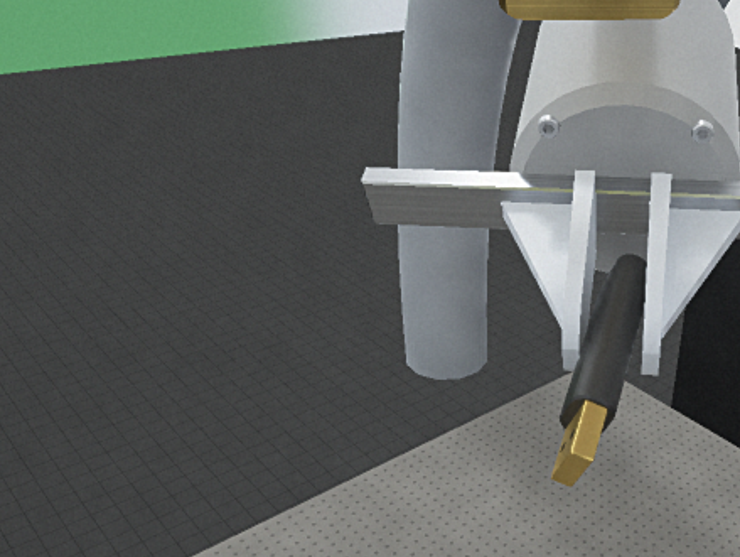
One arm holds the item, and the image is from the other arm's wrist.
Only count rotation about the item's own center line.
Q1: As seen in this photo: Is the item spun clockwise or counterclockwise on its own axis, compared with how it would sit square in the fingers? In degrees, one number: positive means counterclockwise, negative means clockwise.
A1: -22

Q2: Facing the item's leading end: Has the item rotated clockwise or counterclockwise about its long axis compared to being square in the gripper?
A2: Clockwise
